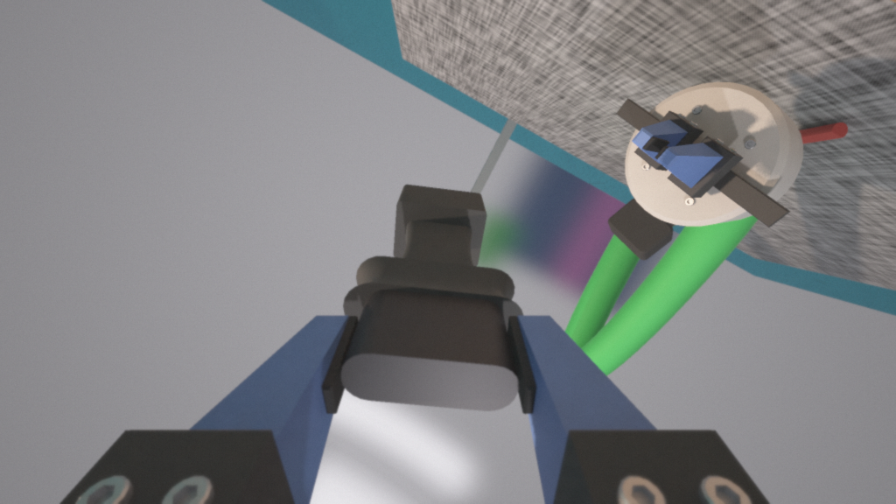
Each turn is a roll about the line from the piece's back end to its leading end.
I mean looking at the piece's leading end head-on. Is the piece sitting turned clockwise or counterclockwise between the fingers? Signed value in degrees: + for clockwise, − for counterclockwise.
-7
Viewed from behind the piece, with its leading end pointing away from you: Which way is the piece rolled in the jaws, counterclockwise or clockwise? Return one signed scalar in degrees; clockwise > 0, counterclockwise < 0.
7
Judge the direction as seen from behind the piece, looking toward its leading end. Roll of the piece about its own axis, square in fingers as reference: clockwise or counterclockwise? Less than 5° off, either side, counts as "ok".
clockwise
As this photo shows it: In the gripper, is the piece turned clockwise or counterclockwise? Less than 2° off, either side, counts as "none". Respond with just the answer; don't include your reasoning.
clockwise
